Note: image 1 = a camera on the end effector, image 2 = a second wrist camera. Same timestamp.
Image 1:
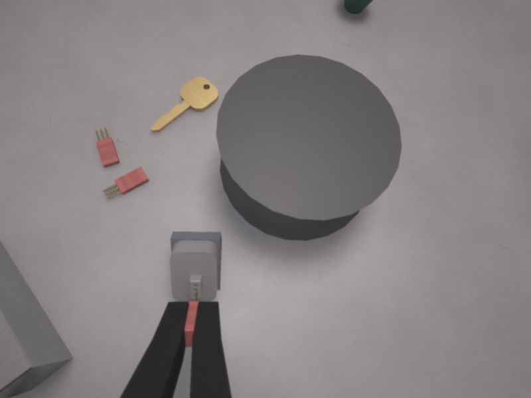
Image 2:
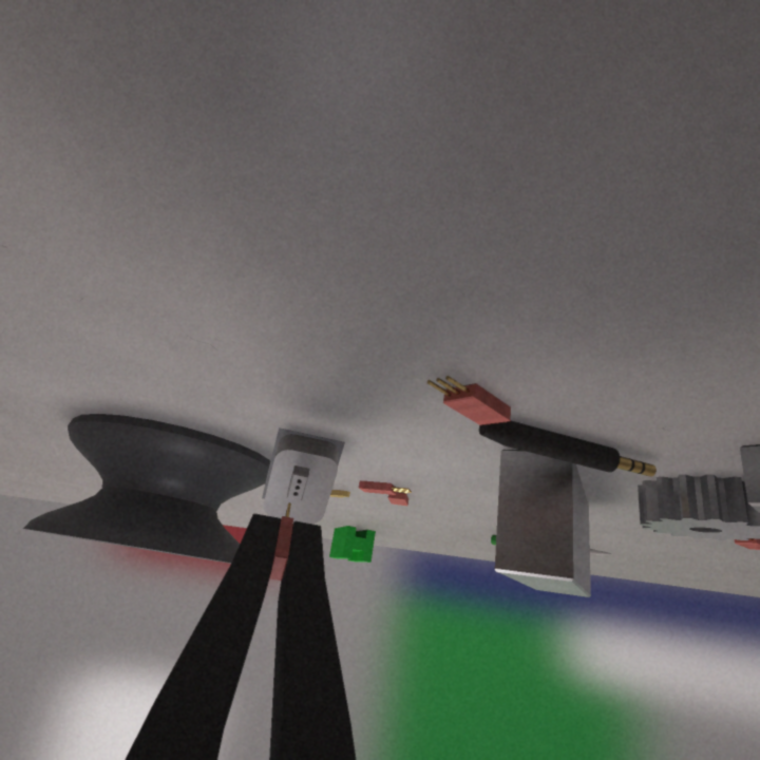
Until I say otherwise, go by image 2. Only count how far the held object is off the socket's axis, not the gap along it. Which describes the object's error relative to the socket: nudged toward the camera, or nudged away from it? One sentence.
It's nudged away from the camera.
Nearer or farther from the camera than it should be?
farther
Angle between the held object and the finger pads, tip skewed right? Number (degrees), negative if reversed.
0
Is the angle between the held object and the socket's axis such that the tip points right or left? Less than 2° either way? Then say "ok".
ok
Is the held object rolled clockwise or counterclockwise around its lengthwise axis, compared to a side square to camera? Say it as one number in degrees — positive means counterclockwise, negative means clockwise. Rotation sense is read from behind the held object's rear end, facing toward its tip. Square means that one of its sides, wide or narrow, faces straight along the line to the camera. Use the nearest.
-4
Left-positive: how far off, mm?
2 mm
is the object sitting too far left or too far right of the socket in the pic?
too far left
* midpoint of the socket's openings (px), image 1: [195, 290]
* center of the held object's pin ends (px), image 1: [196, 296]
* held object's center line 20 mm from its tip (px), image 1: [190, 331]
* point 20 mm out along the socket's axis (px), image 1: [189, 322]
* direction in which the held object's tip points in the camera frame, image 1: [-0.07, -0.41, 0.91]
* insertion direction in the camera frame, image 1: [-0.07, -0.41, 0.91]
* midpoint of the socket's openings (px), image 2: [297, 487]
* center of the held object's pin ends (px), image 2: [287, 510]
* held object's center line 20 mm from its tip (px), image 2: [279, 558]
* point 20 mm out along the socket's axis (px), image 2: [290, 531]
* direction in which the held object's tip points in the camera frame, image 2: [-0.07, -0.41, 0.91]
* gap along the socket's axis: 8 mm
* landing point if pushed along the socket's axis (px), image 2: [290, 493]
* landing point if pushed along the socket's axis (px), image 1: [198, 284]
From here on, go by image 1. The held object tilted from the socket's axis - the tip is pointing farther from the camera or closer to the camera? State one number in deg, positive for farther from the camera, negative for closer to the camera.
0
